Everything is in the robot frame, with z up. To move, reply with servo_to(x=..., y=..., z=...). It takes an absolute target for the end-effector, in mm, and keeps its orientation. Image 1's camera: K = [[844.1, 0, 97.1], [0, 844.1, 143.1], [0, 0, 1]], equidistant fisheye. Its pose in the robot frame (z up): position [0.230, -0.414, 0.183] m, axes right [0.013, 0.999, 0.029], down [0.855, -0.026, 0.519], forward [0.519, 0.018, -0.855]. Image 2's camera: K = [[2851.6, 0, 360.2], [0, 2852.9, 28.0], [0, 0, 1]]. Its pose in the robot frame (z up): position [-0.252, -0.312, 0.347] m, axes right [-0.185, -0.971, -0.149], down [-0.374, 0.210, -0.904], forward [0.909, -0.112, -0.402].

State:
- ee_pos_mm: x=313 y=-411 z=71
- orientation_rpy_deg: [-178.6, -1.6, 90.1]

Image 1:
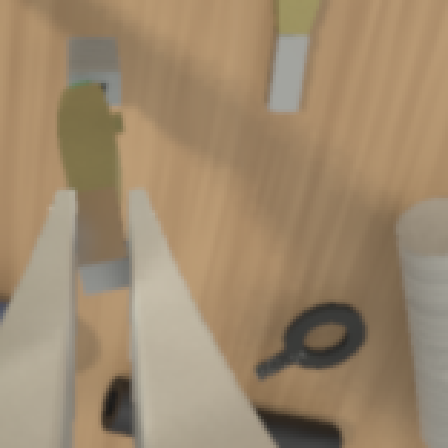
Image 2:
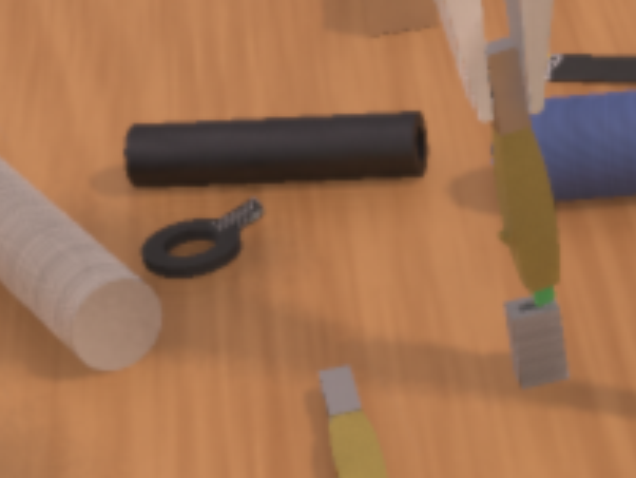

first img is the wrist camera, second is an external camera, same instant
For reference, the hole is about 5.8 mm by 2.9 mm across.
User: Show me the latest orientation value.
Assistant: [-178.6, -1.6, 90.1]
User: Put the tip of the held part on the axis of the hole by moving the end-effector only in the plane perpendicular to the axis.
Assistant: servo_to(x=315, y=-408, z=71)
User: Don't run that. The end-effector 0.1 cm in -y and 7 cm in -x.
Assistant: servo_to(x=243, y=-412, z=71)
